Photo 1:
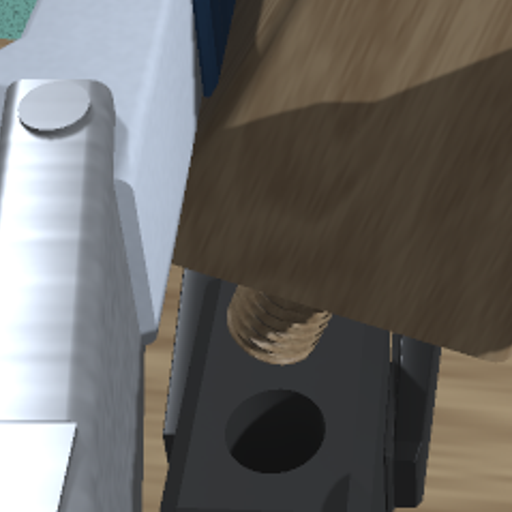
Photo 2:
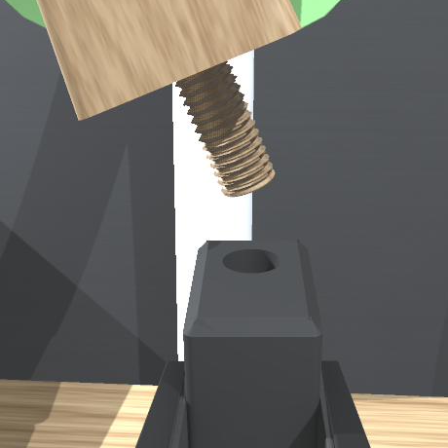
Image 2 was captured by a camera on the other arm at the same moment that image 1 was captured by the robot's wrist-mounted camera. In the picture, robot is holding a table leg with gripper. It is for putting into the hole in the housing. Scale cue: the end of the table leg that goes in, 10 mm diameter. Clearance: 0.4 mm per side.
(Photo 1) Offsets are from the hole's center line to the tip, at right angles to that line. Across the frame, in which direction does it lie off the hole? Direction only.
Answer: right
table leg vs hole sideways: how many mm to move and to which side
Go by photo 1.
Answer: 1 mm, left
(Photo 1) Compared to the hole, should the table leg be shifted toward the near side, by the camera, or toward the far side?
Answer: Toward the near side, 1 mm.
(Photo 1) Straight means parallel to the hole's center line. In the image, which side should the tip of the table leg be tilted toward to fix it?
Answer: Right
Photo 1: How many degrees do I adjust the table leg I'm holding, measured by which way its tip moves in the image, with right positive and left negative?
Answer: 21.6°
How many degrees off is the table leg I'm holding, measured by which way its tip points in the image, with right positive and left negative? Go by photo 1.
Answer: -21.6°
